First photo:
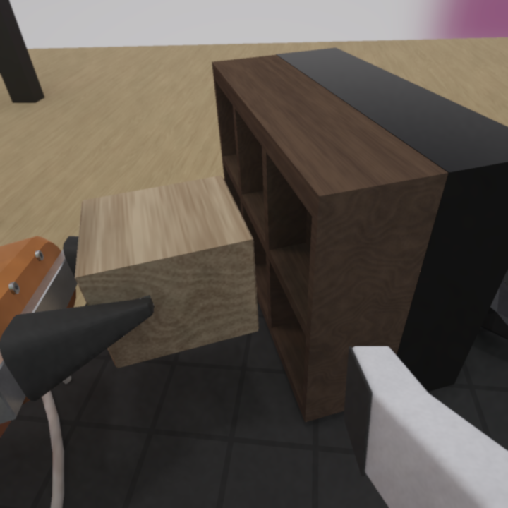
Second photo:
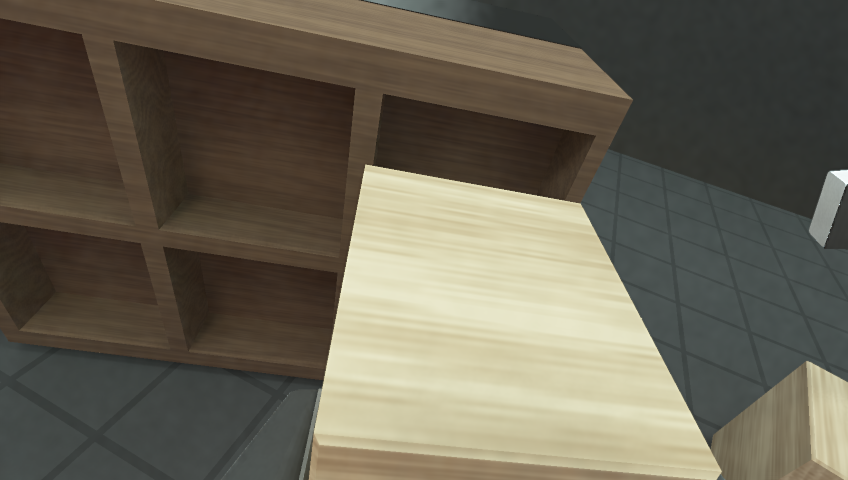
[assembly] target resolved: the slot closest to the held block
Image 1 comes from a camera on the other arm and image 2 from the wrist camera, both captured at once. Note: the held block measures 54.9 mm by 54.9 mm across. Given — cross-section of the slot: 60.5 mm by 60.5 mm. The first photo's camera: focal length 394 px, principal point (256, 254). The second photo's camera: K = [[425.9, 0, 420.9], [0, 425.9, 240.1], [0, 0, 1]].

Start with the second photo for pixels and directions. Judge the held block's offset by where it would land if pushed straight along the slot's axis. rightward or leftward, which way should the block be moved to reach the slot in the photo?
rightward
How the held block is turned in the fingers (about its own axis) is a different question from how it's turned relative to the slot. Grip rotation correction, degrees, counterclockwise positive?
+16°
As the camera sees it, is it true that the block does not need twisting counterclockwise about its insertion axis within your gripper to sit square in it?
No
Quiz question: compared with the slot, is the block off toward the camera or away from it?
Away from it
